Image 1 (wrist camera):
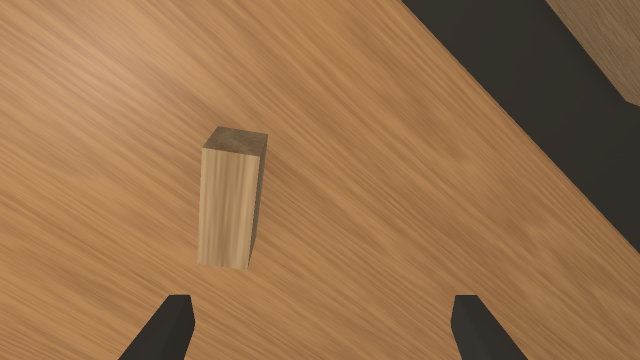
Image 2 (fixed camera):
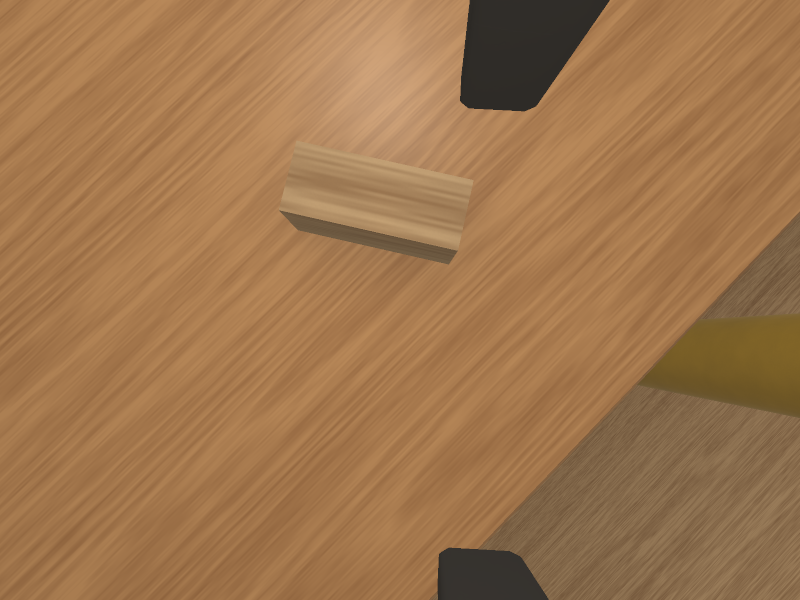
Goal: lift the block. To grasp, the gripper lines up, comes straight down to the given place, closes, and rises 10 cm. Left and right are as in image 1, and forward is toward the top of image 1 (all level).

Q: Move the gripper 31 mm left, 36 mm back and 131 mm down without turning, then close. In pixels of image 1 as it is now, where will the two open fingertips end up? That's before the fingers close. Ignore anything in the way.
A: (210, 208) and (341, 208)

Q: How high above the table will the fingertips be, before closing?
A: 26 mm

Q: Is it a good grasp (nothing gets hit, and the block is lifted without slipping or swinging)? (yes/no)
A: no
